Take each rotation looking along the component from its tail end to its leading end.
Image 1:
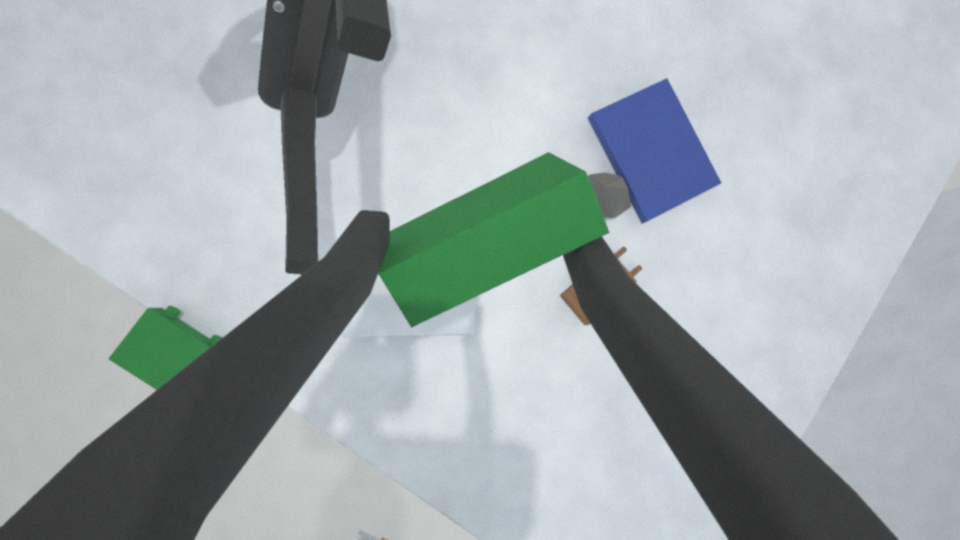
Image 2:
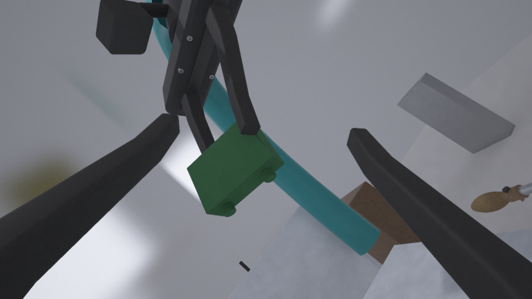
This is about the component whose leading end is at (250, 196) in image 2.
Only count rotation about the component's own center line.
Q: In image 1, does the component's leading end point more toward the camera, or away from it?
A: away

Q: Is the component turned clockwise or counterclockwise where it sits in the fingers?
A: counterclockwise

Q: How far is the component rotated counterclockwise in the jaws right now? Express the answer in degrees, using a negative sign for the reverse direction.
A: 30.3
